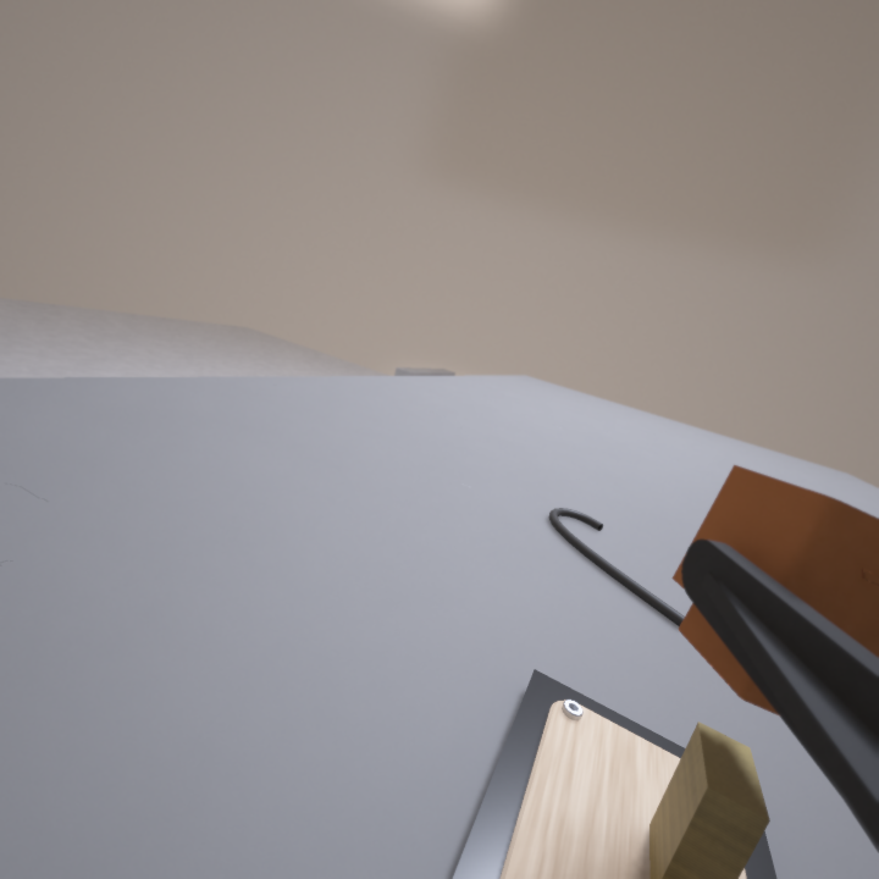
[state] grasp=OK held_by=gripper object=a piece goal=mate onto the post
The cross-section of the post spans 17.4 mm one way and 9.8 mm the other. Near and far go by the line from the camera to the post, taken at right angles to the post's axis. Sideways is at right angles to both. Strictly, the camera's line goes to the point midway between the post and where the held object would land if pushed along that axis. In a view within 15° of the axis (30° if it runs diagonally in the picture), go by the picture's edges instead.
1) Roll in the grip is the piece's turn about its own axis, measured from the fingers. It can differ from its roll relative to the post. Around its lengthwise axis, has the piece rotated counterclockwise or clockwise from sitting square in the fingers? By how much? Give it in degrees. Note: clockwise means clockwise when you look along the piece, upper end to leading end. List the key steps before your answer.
Across its leading end, its midline runs from (704, 659) to (770, 688)
Square in the fingers, that would run from (704, 660) to (770, 688)
So it's rolled about 1° clockwise
Answer: Clockwise, 1 degree

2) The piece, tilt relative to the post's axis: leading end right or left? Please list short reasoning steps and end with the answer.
Leading end at (737, 674)
30 mm back along its center line: (817, 536)
If it were straight, that would be at (805, 534)
The difference has a component of 11.5 px right
At about 7.1 px/mm, that's 11.5 / 7.1 = 1.6 mm
Its upper end leans asin(1.6 / 30) = 3° that way, so its leading end points left
Answer: Left

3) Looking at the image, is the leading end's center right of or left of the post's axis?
Left

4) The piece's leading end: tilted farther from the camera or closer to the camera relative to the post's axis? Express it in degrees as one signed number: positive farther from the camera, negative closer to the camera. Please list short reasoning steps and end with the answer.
If it were straight, the piece would be seen about 65° from end-on
It's seen about 76° from end-on
Its upper end leans 76 - 65 = 11° farther from the camera, so its leading end points closer to the camera
Answer: -11

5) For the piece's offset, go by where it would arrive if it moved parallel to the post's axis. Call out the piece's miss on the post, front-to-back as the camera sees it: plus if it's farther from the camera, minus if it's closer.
+2.1 mm

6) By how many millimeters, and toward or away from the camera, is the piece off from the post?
2.1 mm away from the camera.

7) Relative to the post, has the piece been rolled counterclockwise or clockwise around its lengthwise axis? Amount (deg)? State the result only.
Counterclockwise, 23 degrees

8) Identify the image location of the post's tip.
(730, 765)

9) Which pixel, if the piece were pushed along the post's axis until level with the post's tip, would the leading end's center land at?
(705, 740)
